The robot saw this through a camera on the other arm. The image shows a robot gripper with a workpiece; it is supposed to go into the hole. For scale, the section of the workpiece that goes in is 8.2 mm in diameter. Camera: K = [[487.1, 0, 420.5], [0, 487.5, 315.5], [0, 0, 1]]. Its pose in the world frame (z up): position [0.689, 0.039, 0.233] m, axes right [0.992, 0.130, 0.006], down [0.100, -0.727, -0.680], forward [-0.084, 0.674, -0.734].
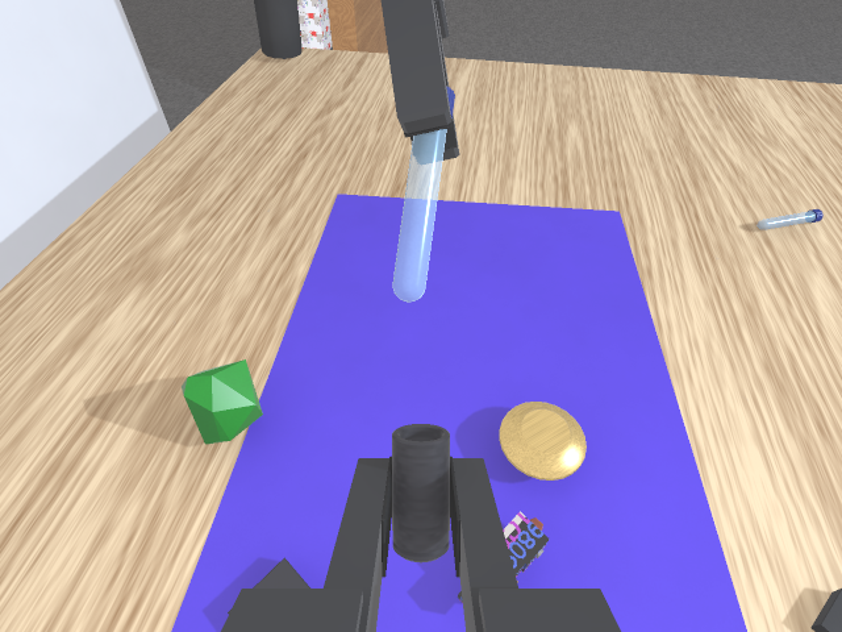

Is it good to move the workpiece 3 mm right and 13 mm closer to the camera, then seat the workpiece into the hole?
No. Swing the workpiece's tail end 8° left and 11° closer to the camera, pivoting on its tip. Then make that move, and slide it straight in.
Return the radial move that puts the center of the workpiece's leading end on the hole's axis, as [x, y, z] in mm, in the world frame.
[4.6, -9.1, 8.4]
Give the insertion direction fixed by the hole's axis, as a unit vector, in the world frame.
[0.09, -0.65, -0.76]
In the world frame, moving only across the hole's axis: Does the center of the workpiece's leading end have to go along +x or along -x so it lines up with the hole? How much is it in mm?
5 mm +x
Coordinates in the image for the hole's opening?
(421, 432)
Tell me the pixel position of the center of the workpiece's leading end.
(407, 301)
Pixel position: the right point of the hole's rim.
(442, 432)
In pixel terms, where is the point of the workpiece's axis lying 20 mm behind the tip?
(417, 222)
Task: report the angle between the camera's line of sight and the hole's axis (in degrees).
70
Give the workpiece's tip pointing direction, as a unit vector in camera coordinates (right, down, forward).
[-0.13, 0.99, -0.09]
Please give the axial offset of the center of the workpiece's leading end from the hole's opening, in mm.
29
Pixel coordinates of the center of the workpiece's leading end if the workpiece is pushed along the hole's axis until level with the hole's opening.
(407, 415)
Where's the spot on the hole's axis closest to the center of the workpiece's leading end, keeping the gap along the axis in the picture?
(421, 306)
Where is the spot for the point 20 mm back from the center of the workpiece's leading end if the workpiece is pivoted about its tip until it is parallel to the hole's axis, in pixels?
(406, 219)
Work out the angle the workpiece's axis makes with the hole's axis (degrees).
14
